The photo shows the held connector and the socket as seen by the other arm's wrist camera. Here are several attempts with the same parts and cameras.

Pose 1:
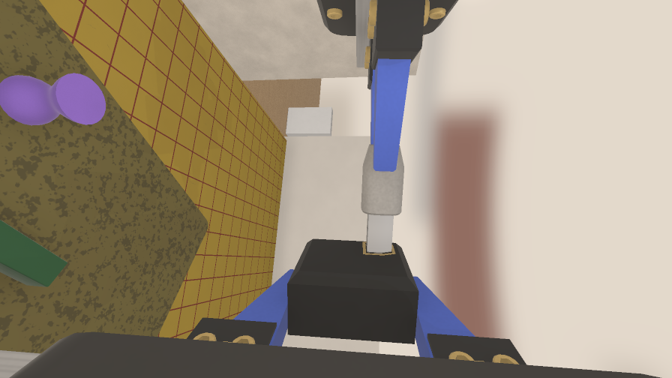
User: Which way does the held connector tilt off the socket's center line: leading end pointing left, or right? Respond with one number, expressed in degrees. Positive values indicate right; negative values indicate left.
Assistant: 0.0

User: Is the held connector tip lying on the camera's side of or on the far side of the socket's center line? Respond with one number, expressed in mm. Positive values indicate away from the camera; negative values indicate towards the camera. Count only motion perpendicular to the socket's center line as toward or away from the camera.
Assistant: 0.0

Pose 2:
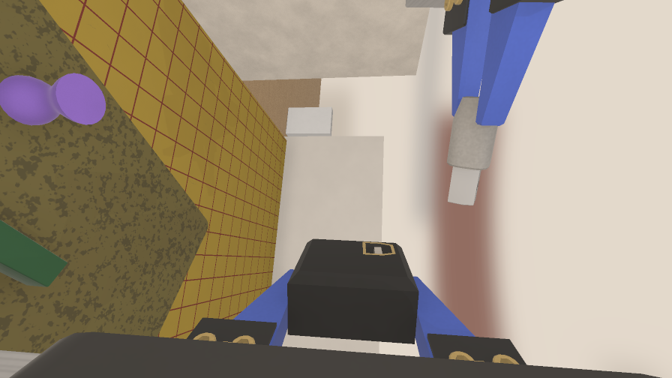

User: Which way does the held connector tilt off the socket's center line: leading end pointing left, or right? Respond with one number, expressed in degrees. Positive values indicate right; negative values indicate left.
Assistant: -2.2

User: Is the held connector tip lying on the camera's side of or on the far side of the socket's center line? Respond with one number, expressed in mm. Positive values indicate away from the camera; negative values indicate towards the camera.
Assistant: 13.2
